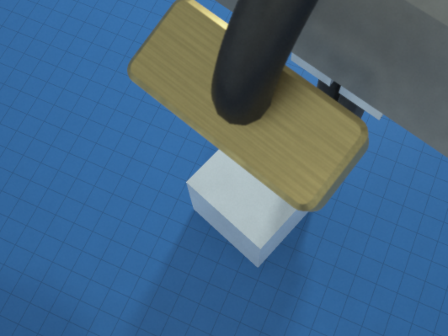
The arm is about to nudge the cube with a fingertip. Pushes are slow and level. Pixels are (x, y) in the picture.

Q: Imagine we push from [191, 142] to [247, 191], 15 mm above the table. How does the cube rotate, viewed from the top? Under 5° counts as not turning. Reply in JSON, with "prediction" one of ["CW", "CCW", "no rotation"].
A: {"prediction": "no rotation"}
